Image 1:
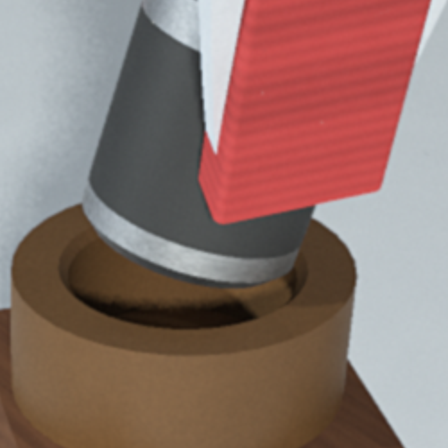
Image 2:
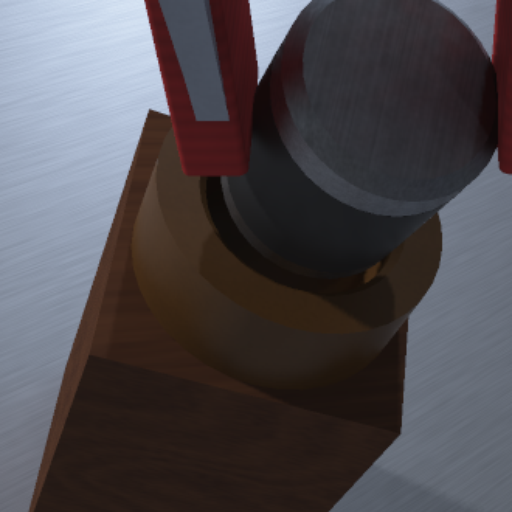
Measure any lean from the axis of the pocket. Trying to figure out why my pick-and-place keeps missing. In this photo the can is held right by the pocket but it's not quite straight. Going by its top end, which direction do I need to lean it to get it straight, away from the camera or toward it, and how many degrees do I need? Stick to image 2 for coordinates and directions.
Away from the camera, 15°

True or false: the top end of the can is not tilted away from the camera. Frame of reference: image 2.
True
